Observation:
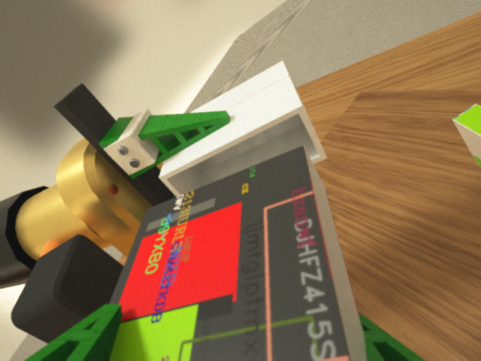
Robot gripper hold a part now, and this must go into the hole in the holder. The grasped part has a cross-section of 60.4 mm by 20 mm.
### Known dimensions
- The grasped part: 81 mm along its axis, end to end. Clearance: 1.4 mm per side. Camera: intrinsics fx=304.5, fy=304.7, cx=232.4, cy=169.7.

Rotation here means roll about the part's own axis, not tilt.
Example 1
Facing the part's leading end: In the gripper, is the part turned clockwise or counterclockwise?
clockwise

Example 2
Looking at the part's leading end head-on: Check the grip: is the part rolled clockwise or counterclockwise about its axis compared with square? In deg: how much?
clockwise, 30.1 degrees

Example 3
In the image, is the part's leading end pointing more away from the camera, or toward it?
away

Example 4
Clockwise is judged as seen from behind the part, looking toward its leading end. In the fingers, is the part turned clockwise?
no
